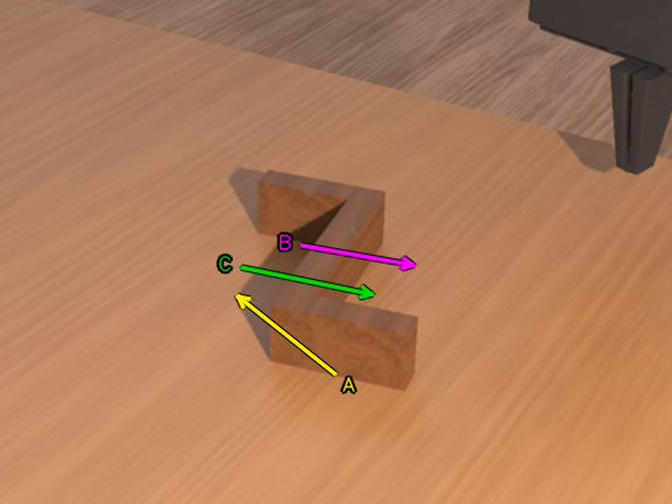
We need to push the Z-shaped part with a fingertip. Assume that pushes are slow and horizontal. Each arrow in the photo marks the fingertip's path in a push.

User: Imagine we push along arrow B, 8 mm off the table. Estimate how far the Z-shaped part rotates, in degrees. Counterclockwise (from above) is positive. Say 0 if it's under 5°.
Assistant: -33
